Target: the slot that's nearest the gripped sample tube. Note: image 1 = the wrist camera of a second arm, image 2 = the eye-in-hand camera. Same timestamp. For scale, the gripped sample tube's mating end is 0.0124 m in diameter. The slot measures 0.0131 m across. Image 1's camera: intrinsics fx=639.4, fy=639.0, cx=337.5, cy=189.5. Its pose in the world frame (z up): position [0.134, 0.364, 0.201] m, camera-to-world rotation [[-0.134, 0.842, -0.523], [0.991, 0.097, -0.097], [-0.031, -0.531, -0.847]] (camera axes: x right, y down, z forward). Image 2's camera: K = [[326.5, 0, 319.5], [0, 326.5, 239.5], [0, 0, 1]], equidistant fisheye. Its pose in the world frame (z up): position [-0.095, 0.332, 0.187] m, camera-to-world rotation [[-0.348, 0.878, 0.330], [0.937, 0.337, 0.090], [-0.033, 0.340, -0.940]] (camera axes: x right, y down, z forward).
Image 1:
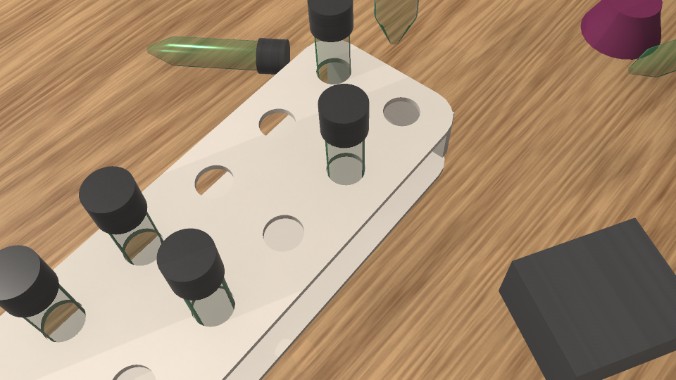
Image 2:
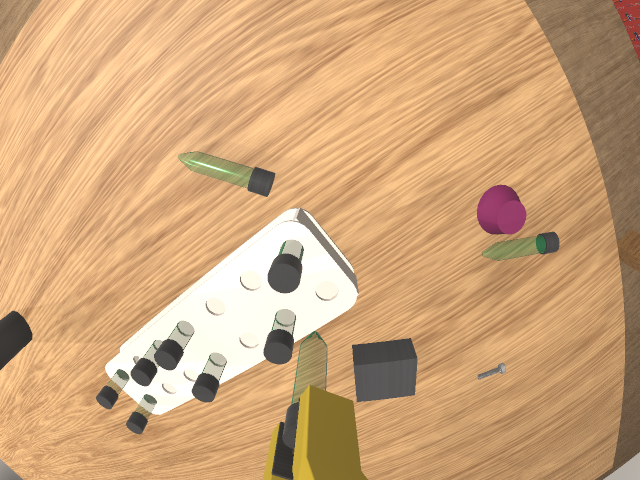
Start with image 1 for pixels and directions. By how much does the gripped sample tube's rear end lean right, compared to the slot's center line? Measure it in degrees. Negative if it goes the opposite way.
0
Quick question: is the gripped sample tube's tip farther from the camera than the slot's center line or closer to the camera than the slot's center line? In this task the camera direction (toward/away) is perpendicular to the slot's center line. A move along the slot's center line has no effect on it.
Closer
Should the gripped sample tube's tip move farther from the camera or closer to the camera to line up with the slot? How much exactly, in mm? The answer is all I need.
3.8 mm farther
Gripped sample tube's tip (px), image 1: [394, 40]
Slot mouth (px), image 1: [401, 111]
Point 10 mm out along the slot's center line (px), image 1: [403, 92]
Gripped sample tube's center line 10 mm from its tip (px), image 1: [395, 15]
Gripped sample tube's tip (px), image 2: [315, 333]
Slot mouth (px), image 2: [326, 291]
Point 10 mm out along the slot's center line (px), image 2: [326, 300]
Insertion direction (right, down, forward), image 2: [0.03, -0.34, 0.94]
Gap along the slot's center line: 37.6 mm
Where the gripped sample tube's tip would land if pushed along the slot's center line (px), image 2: [318, 294]
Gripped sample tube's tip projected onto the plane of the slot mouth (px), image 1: [389, 119]
